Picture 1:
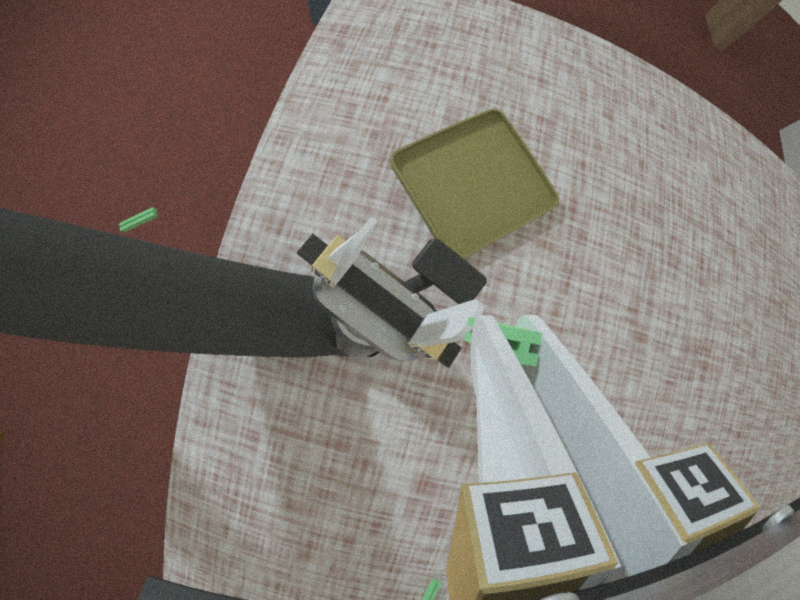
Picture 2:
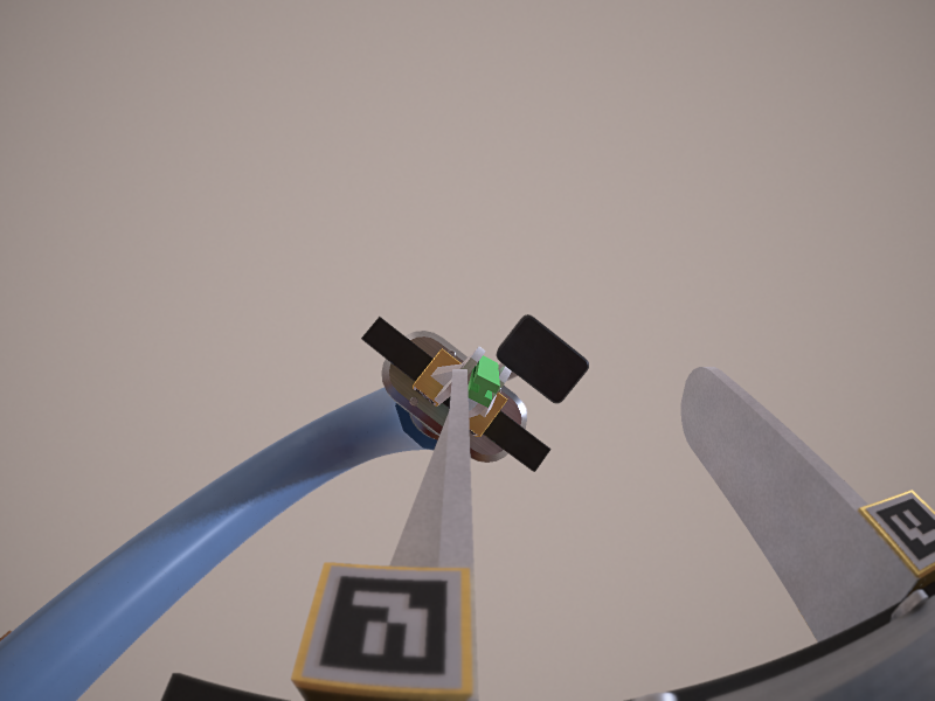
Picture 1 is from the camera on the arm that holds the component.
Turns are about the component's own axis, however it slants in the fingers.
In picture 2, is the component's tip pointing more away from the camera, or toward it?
Toward
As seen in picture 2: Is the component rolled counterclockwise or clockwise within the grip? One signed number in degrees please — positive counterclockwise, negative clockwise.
10
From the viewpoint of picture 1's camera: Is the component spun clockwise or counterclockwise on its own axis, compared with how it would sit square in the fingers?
Clockwise
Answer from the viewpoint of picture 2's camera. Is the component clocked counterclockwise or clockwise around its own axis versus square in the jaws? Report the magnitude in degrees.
10° counterclockwise
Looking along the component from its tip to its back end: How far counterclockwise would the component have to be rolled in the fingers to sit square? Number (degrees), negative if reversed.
-10
